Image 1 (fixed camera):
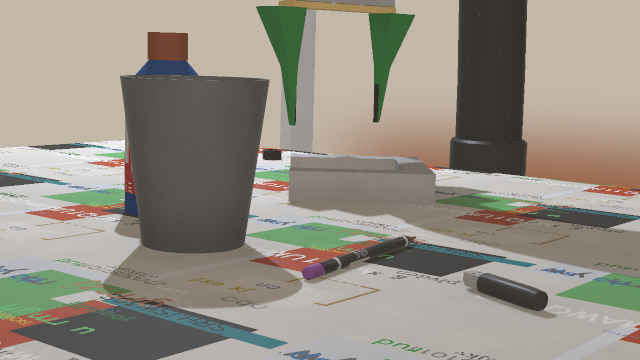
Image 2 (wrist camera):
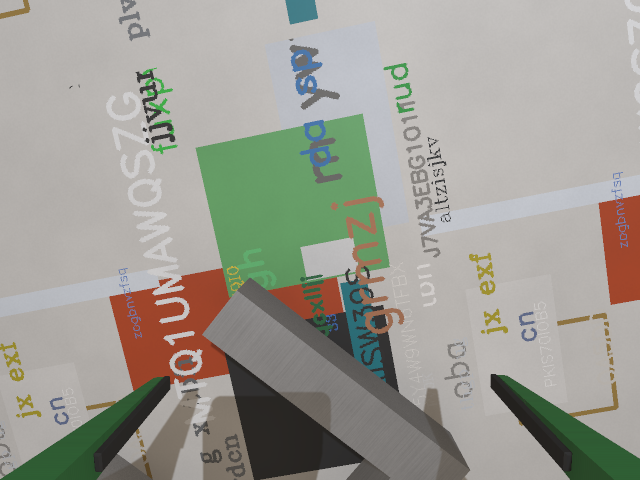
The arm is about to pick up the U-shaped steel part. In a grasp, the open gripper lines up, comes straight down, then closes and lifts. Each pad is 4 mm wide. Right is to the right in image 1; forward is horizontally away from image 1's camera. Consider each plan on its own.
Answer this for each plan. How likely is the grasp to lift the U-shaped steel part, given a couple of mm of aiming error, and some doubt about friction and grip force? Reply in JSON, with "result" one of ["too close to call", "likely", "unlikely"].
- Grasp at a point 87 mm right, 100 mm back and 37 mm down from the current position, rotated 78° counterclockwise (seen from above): {"result": "unlikely"}
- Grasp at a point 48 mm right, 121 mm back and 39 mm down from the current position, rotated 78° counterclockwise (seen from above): {"result": "unlikely"}
